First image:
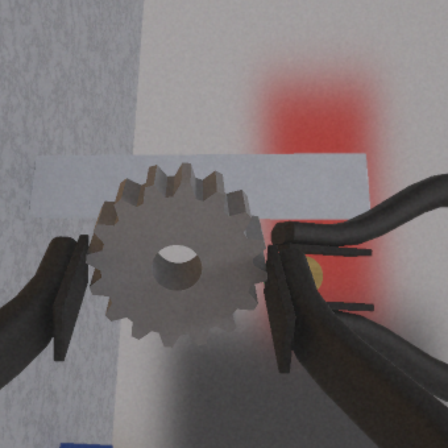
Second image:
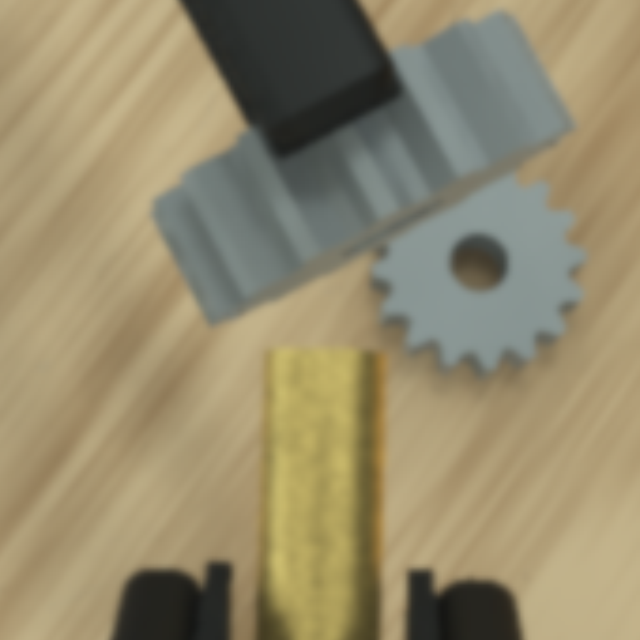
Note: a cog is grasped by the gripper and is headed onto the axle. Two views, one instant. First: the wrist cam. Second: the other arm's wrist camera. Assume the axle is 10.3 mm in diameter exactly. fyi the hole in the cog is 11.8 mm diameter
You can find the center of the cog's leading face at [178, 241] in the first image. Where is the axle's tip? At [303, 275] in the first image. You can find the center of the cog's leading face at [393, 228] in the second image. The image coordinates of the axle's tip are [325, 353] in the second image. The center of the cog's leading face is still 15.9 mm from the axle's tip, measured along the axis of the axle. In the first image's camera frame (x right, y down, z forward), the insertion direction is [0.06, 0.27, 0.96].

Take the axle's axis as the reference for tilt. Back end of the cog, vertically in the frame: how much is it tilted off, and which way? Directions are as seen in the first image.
30°, down
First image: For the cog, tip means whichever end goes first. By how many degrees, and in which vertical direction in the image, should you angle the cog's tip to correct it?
30° down
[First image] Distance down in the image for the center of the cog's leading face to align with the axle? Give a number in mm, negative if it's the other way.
8.0
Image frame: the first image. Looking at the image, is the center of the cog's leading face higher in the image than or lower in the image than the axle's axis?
Higher
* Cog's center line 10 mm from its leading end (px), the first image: [177, 261]
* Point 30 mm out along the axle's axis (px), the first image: [319, 273]
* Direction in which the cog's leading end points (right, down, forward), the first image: [0.01, -0.25, 0.97]
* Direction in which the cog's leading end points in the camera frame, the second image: [0.47, 0.87, -0.13]
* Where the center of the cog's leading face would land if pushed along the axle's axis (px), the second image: [390, 383]
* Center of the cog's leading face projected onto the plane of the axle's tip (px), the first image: [182, 245]
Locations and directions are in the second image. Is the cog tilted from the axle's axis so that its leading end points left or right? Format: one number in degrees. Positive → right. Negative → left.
30
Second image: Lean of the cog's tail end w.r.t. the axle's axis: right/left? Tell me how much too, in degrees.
Left, 30°
